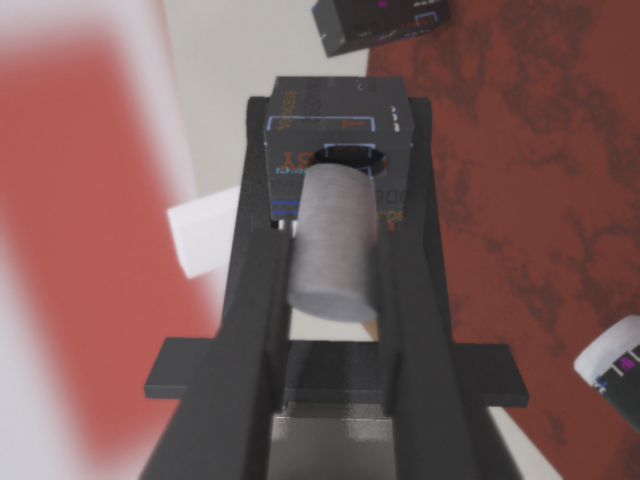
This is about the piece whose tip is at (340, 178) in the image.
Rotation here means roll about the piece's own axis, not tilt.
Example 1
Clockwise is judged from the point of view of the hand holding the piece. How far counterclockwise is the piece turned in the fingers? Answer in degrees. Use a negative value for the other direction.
-13
